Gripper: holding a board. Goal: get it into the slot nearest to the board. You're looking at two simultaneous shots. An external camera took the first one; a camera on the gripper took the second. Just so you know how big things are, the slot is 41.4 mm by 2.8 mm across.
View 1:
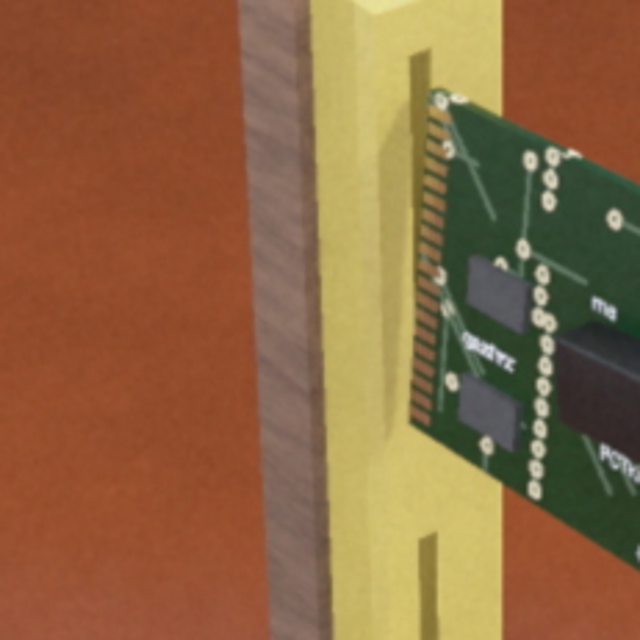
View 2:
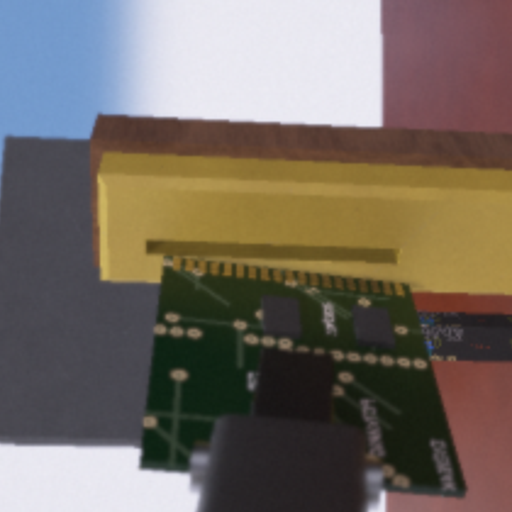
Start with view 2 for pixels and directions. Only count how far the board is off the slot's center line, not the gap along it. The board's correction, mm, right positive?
-2 mm
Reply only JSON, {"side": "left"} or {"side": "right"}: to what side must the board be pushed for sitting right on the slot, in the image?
{"side": "left"}
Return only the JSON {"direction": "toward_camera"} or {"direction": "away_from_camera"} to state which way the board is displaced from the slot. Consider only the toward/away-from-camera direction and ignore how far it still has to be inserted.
{"direction": "away_from_camera"}
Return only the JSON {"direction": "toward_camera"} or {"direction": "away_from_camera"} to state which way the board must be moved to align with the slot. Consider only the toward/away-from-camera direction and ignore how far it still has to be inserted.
{"direction": "toward_camera"}
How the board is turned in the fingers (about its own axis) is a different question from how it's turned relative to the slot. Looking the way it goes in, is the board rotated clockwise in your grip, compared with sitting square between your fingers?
Yes
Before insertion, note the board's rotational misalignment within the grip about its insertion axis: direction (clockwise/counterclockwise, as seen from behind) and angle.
Clockwise, 5°
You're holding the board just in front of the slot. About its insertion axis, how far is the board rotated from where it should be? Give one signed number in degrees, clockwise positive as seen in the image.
+5°
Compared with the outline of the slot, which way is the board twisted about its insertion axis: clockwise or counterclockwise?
It's twisted clockwise.
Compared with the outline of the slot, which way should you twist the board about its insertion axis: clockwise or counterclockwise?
Twist it counterclockwise.
